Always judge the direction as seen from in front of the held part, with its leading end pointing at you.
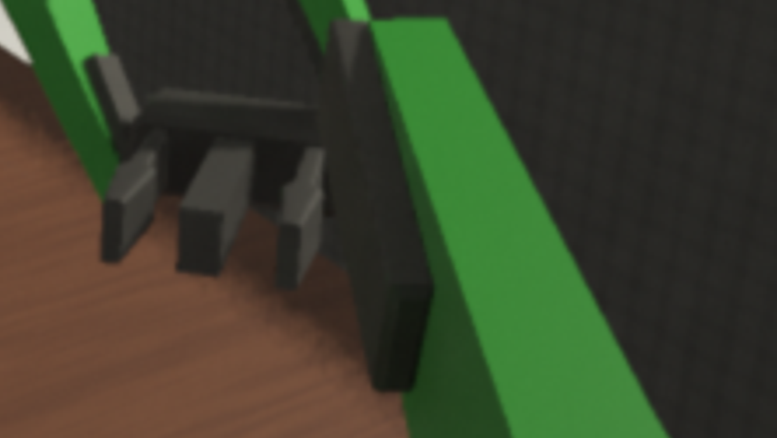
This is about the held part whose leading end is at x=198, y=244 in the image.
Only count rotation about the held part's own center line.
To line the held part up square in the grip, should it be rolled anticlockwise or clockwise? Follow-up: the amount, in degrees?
Anticlockwise, 30°

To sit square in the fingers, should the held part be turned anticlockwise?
Yes
